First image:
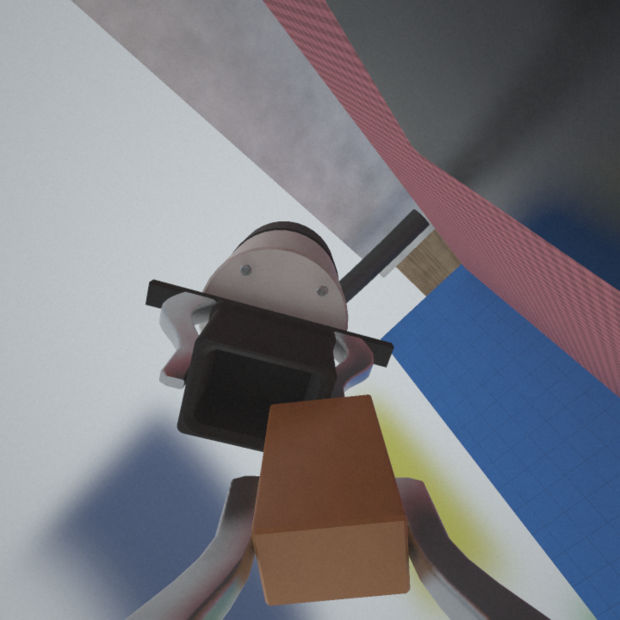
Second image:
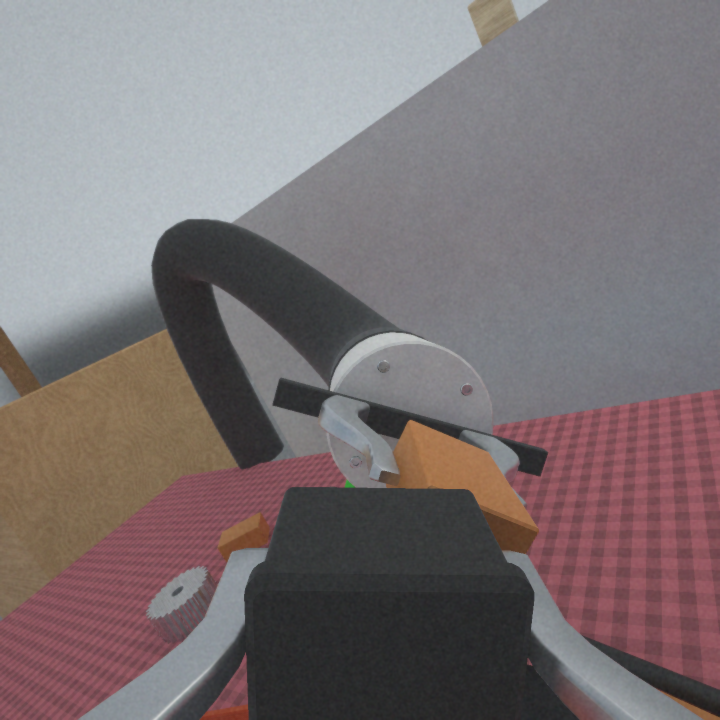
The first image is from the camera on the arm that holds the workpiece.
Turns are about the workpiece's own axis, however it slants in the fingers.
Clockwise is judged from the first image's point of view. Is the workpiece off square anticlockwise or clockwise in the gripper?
anticlockwise

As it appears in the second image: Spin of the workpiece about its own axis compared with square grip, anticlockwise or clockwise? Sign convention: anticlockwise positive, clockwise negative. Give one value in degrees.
-8

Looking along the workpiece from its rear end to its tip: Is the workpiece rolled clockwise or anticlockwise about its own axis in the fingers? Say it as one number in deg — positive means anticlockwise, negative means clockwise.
8

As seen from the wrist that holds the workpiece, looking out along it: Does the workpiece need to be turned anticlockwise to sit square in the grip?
no
